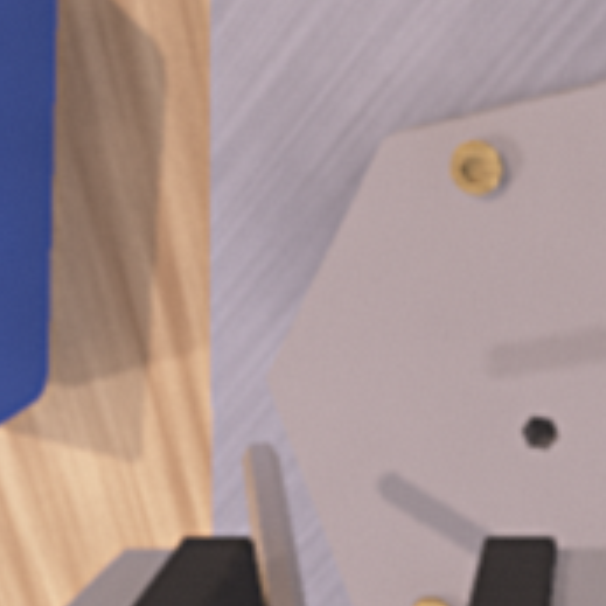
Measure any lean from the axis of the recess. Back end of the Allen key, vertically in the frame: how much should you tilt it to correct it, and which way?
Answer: 4°, up
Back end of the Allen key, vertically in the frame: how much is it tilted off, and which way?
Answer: 4°, down
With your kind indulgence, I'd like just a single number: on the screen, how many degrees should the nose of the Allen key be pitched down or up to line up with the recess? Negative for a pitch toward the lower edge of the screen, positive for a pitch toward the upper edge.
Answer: -4°
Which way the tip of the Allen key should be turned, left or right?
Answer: It should be turned to the right.
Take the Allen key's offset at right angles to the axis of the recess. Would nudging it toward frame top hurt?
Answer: Yes
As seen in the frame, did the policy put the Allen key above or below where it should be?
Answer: Above
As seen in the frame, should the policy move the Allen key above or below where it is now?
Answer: Below
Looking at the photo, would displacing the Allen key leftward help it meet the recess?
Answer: No
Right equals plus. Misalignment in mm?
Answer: -29.4 mm
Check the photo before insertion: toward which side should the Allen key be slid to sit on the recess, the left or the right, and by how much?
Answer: The right, 29.4 mm
